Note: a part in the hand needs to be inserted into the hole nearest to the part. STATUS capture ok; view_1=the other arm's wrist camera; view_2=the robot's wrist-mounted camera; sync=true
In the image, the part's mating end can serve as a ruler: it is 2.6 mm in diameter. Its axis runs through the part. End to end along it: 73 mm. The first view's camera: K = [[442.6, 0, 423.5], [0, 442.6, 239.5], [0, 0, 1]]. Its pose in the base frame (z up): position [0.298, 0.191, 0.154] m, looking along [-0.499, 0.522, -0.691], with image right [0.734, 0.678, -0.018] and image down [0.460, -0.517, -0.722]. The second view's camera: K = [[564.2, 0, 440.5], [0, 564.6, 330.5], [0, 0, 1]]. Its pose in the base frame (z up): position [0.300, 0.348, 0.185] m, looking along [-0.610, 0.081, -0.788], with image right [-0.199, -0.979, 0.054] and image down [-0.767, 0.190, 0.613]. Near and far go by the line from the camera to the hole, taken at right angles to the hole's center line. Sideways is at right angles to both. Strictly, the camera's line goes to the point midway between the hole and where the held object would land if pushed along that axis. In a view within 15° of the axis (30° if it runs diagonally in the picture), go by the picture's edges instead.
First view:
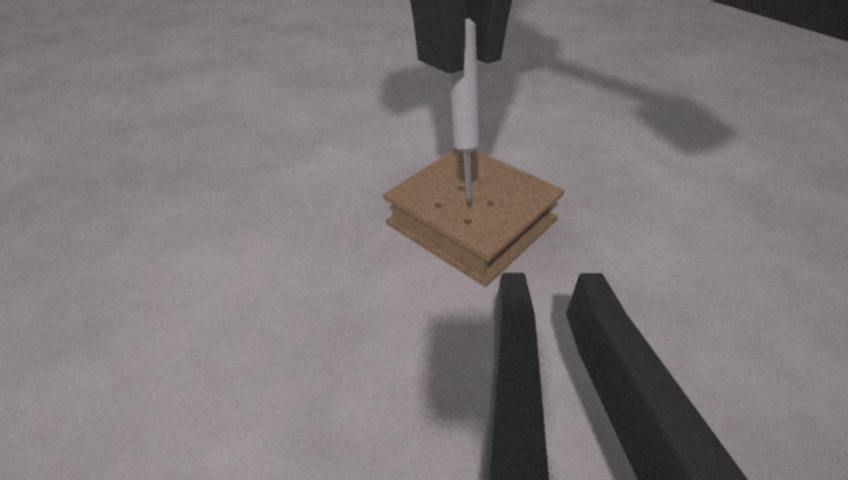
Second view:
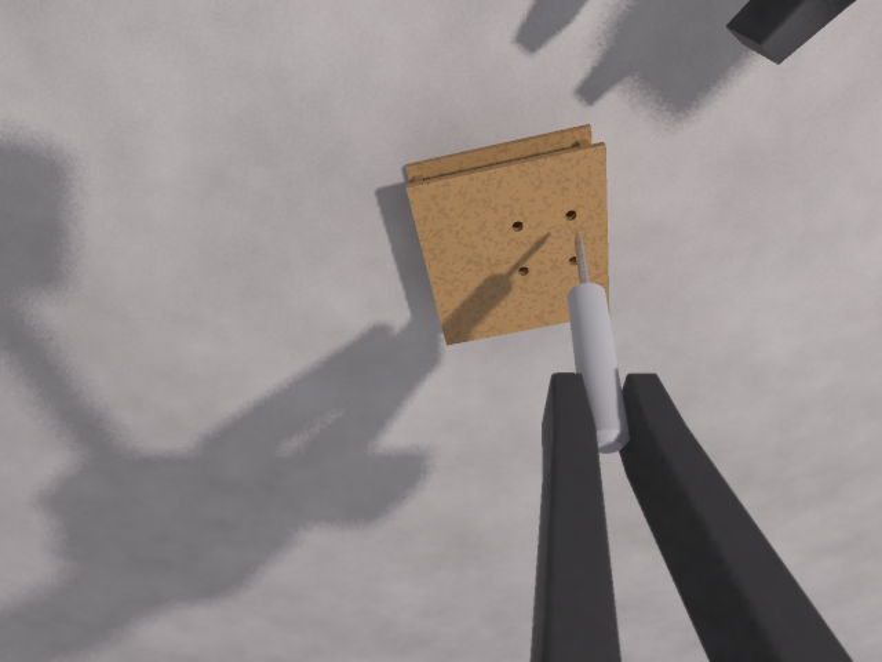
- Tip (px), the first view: (469, 202)
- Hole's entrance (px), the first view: (467, 221)
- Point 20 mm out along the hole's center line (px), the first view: (469, 186)
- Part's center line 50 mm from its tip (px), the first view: (463, 84)
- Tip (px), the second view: (577, 232)
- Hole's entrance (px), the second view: (571, 215)
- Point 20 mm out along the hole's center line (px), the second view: (586, 246)
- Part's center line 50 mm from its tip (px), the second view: (596, 366)
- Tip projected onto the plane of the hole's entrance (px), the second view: (569, 216)
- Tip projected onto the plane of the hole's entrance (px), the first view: (467, 220)
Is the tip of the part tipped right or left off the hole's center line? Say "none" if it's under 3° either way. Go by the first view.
Right
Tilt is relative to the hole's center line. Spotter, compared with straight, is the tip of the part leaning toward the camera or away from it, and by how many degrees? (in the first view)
Toward the camera, 15.0°
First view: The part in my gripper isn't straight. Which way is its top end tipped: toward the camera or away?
Away from the camera.
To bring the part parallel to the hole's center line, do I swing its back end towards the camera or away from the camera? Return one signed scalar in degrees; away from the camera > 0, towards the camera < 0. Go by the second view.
-10.0
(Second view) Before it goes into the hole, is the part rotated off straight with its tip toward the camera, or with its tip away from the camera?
It's rotated with its tip toward the camera.
